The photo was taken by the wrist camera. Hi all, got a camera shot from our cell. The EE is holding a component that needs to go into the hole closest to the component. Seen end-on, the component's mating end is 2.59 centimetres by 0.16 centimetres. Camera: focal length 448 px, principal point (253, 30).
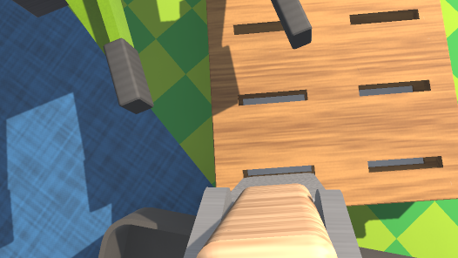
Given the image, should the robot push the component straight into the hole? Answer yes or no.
Yes. It's lined up and straight, so guide it straight in.

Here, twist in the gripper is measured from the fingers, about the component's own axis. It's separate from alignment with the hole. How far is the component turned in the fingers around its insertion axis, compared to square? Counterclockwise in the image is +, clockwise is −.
5°

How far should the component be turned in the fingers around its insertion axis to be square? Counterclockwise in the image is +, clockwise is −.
-5°

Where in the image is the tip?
(278, 176)

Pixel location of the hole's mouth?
(278, 173)

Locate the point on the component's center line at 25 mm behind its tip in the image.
(277, 183)

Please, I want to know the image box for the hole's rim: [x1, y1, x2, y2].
[242, 164, 315, 181]

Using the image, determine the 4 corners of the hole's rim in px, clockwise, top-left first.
(242, 170), (314, 164), (315, 176), (243, 181)

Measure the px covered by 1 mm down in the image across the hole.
2.6

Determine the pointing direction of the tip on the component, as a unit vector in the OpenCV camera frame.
[0.07, 0.22, 0.97]

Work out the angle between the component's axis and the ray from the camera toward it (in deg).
5

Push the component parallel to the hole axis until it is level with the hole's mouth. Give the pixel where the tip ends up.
(278, 174)

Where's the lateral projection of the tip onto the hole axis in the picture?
(278, 175)

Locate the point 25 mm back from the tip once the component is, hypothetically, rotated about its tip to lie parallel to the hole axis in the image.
(277, 183)
